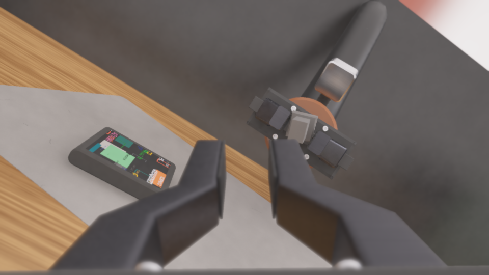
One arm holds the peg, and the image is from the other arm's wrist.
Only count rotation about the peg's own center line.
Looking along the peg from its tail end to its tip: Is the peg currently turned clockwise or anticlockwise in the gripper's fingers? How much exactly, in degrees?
clockwise, 18.5 degrees
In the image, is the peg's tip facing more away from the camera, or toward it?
toward
